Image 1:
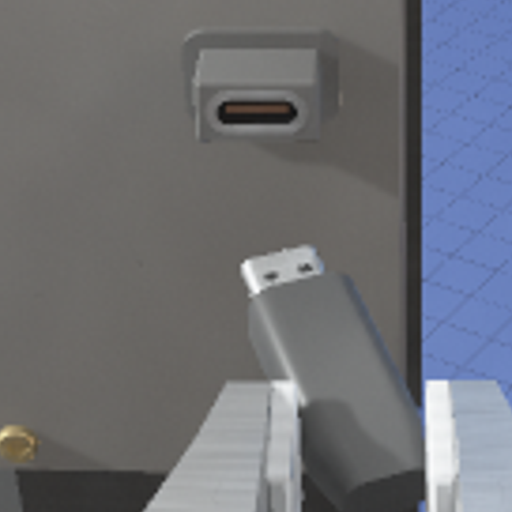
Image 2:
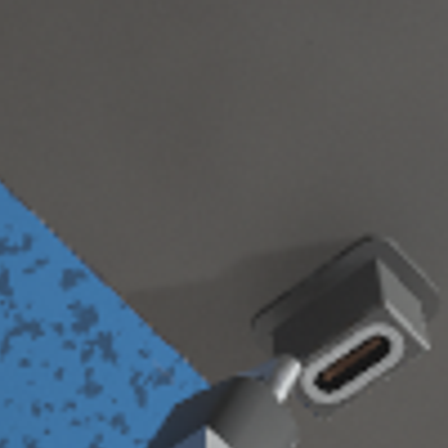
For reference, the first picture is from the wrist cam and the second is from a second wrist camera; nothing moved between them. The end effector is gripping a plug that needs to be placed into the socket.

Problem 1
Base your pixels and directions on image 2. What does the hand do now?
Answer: Tilt the plug's tail end 24° to the right, pivoting on its leading end. Move the plug 8.1 mm to the right and 8.0 mm away from the viewer. Then push it straight in.
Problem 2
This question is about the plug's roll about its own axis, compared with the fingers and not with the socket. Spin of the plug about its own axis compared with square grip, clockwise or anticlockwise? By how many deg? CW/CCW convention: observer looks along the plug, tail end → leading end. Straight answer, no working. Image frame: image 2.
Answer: 2° clockwise
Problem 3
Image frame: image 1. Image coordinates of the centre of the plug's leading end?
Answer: [278, 259]
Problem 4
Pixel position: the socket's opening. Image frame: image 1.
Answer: [256, 112]
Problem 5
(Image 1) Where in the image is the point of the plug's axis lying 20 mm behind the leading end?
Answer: [341, 398]
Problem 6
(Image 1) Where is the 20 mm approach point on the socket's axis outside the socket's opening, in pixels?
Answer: [243, 208]
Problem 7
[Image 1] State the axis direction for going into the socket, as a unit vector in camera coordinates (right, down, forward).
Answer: [-0.03, -0.43, 0.90]
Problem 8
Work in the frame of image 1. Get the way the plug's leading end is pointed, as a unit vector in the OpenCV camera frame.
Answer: [-0.37, -0.58, 0.73]
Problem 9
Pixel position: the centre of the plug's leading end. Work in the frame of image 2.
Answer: [265, 375]
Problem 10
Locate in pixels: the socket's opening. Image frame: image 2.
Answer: [353, 363]
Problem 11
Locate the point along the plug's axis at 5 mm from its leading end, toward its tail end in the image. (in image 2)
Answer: [244, 408]
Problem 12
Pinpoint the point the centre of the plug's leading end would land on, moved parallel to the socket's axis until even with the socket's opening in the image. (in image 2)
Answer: [259, 304]
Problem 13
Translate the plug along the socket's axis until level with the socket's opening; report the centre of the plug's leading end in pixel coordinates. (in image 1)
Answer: [283, 201]
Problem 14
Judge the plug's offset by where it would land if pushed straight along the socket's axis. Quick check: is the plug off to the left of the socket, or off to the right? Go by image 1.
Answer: It's off to the right.
